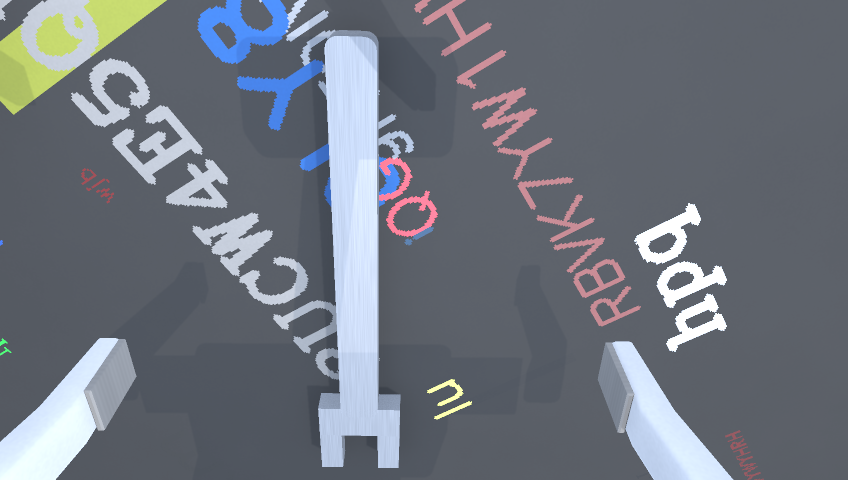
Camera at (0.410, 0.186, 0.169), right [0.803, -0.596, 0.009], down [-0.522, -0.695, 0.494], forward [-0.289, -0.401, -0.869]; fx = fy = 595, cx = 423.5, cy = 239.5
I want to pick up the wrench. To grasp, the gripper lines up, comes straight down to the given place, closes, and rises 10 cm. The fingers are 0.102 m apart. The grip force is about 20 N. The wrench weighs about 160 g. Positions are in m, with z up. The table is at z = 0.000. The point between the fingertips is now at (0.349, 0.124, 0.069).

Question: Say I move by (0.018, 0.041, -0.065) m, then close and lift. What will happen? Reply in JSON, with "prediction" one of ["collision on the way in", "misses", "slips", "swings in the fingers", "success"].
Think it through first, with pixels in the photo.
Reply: Open fingertips: (157, 78) and (527, 83)
Their height above the table: 0.005 m
Way in: clear.
The fingers overlap it by 0.003 m from their tips.
Width at the pads: 0.013 m
Once gripped, the pads press on it head-on.
Weight: about 160 g
Center of mass: (357, 308), 0.078 m horizontally from the middle of where it's gripped
The pads can hold that.
Answer: {"prediction": "success"}
